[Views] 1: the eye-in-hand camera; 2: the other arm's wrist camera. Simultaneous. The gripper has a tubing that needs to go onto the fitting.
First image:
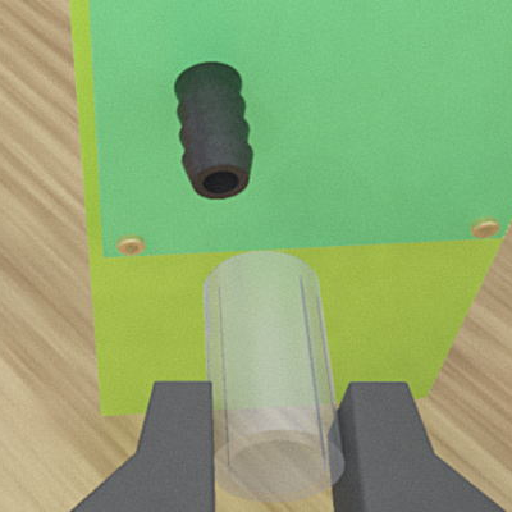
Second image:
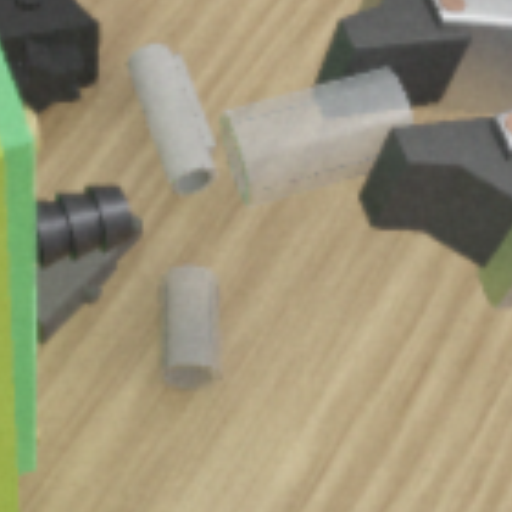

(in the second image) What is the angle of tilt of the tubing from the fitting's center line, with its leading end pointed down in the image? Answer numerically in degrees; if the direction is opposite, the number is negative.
1
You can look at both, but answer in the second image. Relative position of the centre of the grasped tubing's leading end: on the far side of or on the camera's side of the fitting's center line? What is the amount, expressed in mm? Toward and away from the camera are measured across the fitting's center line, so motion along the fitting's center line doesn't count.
Far side, 0.7 mm
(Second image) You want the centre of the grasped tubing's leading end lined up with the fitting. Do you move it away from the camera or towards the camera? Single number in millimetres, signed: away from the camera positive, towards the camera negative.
-0.7
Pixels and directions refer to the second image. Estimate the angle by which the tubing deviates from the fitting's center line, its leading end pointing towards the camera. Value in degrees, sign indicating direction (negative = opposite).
-10
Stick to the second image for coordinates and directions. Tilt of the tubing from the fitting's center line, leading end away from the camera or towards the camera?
Away
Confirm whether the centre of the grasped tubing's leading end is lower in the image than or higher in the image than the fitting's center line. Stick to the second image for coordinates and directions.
Higher
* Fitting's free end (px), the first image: (220, 182)
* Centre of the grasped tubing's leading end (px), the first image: (260, 288)
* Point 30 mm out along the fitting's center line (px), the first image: (244, 362)
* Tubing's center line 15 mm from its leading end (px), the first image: (268, 378)
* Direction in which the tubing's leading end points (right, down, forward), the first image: [0.01, -0.69, 0.72]
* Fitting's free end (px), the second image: (124, 211)
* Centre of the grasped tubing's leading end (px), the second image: (234, 160)
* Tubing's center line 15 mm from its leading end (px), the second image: (323, 135)
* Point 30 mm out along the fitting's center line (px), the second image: (300, 166)
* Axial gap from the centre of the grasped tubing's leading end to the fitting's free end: 19.6 mm
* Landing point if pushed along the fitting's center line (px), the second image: (117, 189)
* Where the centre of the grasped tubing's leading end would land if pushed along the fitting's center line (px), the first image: (244, 175)
